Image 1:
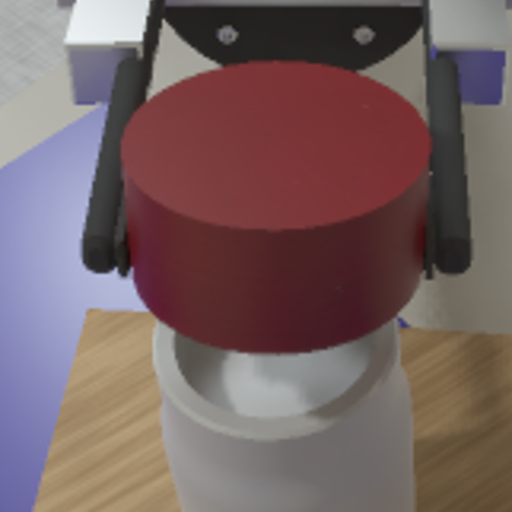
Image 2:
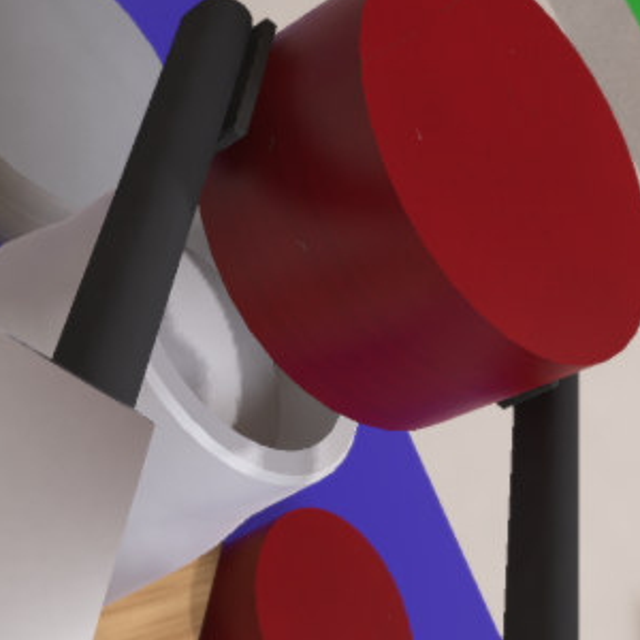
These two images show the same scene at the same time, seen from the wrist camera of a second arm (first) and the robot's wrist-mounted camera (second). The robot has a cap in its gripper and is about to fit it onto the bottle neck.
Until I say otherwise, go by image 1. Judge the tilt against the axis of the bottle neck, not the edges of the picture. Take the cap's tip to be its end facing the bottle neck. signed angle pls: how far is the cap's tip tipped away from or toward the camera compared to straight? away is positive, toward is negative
-11°
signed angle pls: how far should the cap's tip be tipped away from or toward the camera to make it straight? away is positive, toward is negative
+11°
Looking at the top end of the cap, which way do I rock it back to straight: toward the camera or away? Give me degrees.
Toward the camera, 11°
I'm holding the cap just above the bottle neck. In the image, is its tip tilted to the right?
No
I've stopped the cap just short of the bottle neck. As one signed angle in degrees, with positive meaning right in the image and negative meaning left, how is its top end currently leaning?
5°
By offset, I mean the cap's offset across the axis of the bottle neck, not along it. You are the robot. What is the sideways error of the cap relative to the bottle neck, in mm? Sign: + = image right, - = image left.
+2.5 mm
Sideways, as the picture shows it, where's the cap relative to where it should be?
Too far right
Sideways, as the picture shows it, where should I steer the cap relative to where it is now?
Further left
